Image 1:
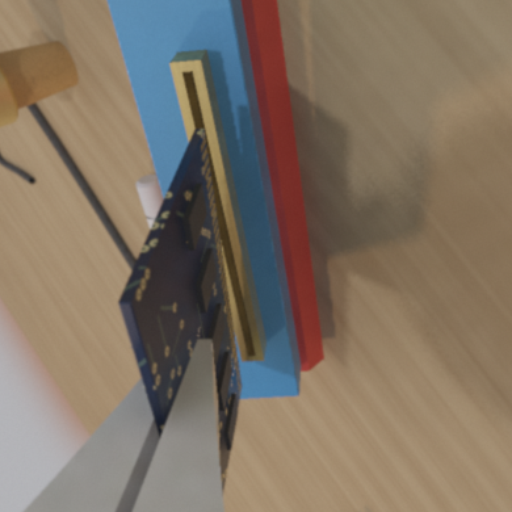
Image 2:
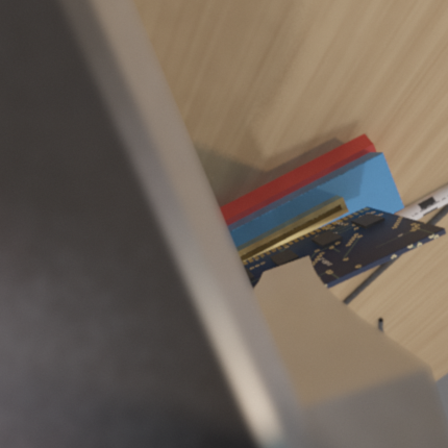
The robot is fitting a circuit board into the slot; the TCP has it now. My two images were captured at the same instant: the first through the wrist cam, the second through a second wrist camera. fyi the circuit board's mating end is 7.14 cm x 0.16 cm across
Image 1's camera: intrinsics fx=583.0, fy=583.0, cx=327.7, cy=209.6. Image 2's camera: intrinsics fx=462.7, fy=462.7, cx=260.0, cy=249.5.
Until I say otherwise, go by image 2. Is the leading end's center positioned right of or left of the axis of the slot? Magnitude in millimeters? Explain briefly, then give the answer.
Leading end at [271, 251], slot at [247, 256]
Gap along the axis ≈ 4.5 mm
Pushed straight in, it lands at [268, 248]
Its miss has a component of 21.8 px right
Scale that way ≈ 2.95 px/mm
Offset = 21.8 / 2.95 = 7.4 mm
So: Right, 7.4 mm
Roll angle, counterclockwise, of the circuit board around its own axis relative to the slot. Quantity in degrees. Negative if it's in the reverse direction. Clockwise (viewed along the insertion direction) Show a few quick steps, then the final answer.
Across its leading end, its midline runs from [173, 295] to [363, 210]
Matched to the slot, that would run from [177, 302] to [361, 202]
So it's rolled about 5° clockwise
So: -5
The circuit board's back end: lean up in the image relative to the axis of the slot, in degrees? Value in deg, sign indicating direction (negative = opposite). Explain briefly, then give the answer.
Leading end at [271, 251]
10 mm back along its center line: [280, 258]
If it were straight, that would be at [278, 258]
The difference has a component of 0.0 px up in the image
At about 3.19 px/mm, that's 0.0 / 3.19 = 0.0 mm
Its back end leans asin(0.0 / 10) = 0° that way
So: 0
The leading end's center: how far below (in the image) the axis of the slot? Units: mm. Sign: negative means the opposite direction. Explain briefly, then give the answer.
Leading end at [271, 251], slot at [247, 256]
Gap along the axis ≈ 4.5 mm
Pushed straight in, it lands at [268, 248]
Its miss has a component of 6.9 px up in the image
Scale that way ≈ 2.92 px/mm
Offset = 6.9 / 2.92 = 2.4 mm
So: -2.4
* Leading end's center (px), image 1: [222, 278]
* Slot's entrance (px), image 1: [224, 236]
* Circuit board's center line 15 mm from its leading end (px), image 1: [209, 332]
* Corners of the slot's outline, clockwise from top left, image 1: [183, 77], [194, 76], [255, 352], [247, 353]
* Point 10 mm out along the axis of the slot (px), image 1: [216, 266]
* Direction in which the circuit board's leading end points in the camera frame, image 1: [0.03, -0.59, 0.81]
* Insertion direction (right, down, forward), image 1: [0.01, -0.54, 0.84]
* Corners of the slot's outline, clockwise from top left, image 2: [151, 302], [337, 205], [339, 210], [154, 307]
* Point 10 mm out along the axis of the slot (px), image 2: [251, 263]
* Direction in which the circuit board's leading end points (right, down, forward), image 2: [-0.24, -0.22, 0.95]
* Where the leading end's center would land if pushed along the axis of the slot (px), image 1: [226, 265]
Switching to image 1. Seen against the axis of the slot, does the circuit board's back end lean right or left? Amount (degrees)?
0 deg
